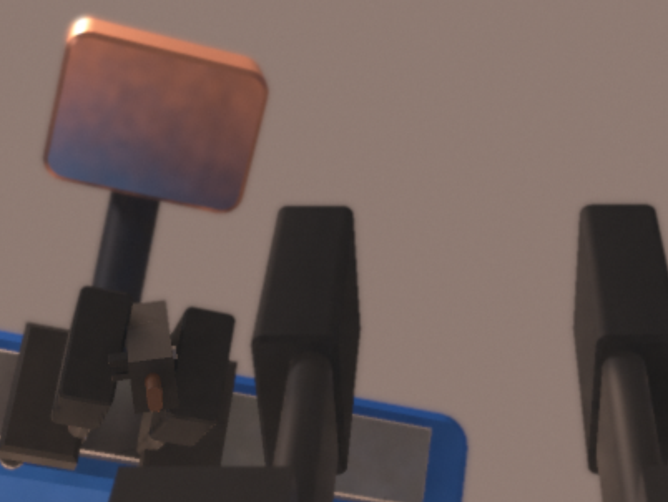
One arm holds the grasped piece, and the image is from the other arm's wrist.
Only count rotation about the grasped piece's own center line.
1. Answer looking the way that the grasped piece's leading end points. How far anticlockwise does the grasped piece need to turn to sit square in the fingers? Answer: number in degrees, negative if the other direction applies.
+19
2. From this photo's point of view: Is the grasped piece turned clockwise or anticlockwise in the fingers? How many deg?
Anticlockwise, 19 degrees
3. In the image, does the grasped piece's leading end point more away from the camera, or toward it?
Toward
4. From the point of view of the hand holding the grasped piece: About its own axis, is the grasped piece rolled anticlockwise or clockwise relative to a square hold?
Clockwise
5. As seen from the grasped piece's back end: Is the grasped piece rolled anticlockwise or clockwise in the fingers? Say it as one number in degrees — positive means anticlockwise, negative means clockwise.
-19
